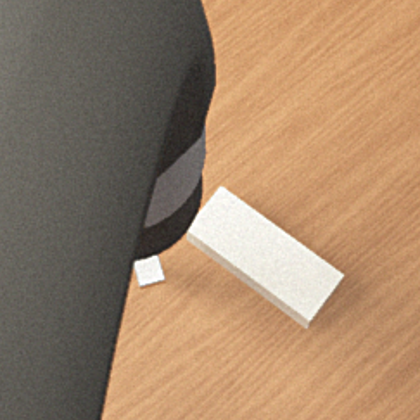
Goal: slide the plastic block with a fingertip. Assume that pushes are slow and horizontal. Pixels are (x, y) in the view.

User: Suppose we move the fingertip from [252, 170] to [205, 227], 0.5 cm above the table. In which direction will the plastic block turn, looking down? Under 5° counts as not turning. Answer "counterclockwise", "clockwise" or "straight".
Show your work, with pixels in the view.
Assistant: In the view, it goes mostly down.
The center of mass is at [263, 257].
The push's line passes left of the center of mass.
Pushing down, left of the center of mass, turns it counterclockwise.
Answer: counterclockwise
